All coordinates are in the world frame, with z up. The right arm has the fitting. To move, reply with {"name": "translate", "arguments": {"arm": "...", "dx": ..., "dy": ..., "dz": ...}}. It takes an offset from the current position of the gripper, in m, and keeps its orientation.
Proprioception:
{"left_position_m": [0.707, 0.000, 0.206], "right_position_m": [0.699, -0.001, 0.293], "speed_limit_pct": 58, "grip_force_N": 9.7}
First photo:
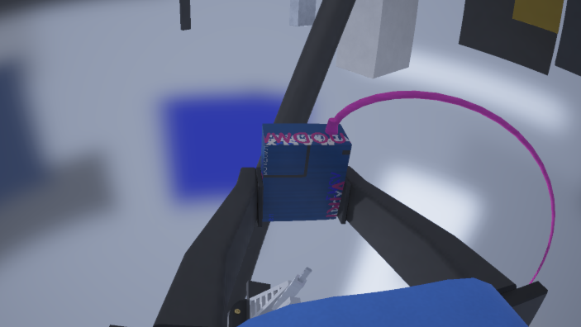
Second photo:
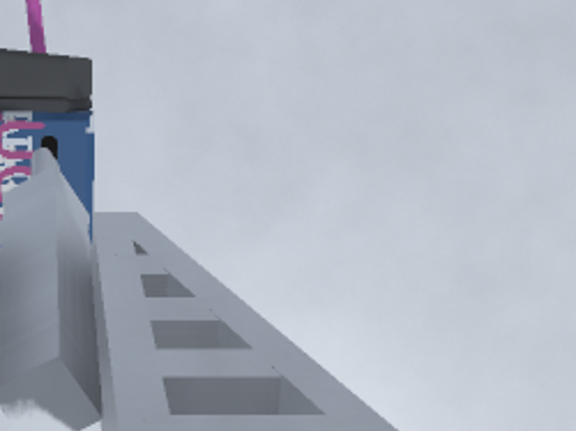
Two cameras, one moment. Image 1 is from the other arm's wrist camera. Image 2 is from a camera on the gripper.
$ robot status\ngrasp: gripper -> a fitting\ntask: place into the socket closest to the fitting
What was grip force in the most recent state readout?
9.7 N

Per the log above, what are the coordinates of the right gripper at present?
[0.699, -0.001, 0.293]

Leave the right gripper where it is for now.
{"name": "translate", "arguments": {"arm": "right", "dx": 0.000, "dy": 0.000, "dz": 0.000}}
